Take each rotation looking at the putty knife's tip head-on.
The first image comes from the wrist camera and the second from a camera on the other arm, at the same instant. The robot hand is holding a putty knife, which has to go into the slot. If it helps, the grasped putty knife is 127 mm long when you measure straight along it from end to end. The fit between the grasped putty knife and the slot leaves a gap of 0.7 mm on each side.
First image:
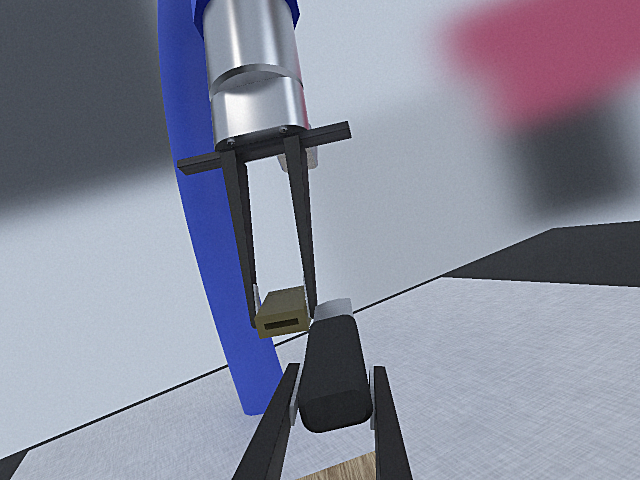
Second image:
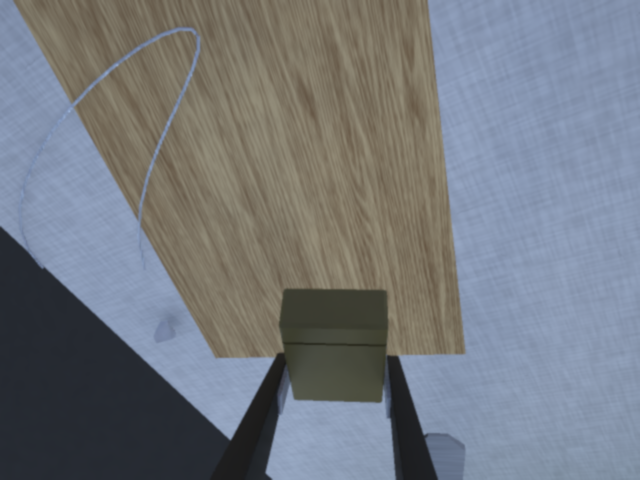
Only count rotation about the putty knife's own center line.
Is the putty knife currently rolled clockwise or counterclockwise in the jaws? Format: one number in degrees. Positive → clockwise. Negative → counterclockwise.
15
